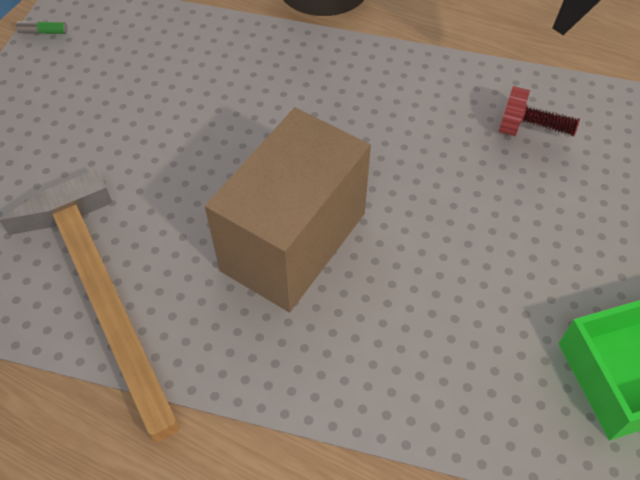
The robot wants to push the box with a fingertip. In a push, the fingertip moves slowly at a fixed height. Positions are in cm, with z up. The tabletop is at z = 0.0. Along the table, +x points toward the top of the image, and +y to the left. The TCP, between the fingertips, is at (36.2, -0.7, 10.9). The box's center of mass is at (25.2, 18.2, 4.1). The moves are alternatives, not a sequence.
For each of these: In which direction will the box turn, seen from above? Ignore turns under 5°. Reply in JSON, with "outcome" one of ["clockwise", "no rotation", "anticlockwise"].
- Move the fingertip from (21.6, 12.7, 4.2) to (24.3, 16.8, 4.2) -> {"outcome": "no rotation"}
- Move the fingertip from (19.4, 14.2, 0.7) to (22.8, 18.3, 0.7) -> {"outcome": "clockwise"}
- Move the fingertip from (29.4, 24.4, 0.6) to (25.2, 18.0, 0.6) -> {"outcome": "no rotation"}
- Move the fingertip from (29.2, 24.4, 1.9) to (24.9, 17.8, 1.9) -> {"outcome": "no rotation"}
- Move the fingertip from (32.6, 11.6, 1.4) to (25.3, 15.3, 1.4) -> {"outcome": "clockwise"}
